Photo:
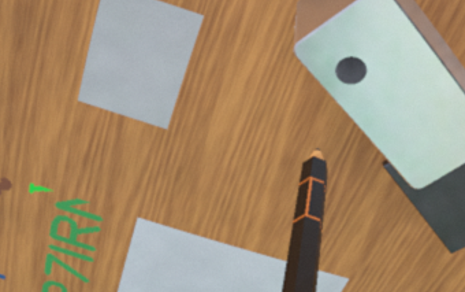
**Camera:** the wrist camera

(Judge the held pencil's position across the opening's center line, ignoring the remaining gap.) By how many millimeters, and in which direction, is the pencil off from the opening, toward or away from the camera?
24 mm away from the camera
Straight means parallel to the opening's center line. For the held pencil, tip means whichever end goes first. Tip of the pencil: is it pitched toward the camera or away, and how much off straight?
Away, 6°
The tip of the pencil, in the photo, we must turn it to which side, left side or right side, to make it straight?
left
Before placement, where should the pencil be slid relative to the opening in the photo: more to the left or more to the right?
It should be slid more to the right.
